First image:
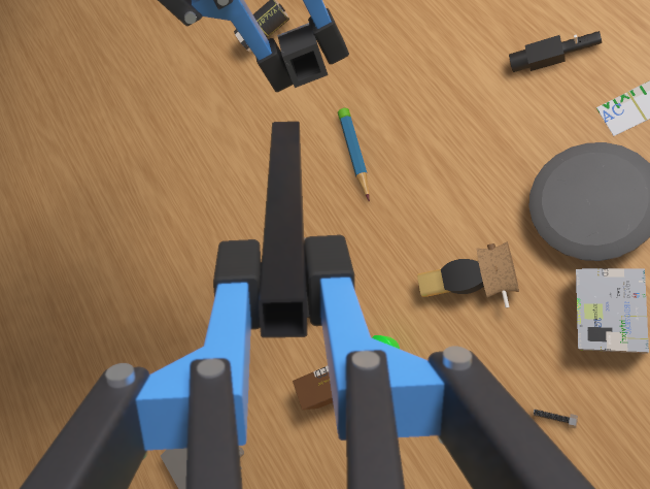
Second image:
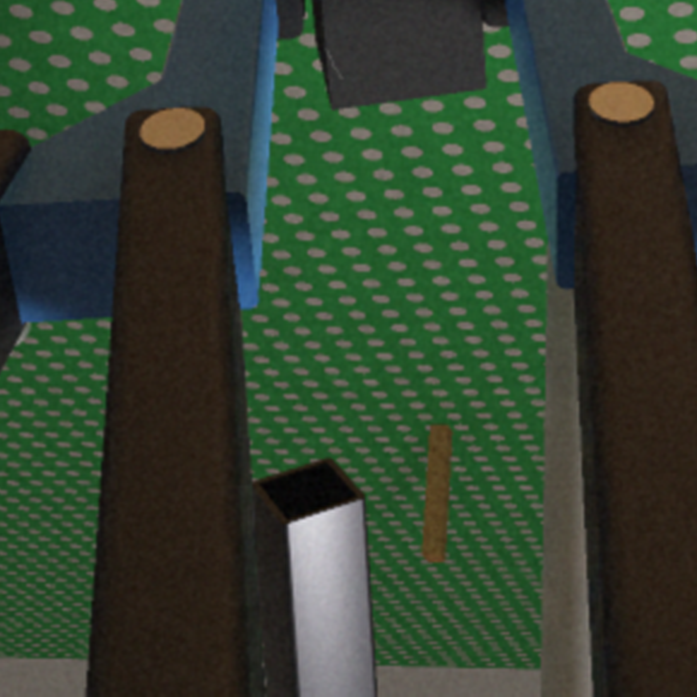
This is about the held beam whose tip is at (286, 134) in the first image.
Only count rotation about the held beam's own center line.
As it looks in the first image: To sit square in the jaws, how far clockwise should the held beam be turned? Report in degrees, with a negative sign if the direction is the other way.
0
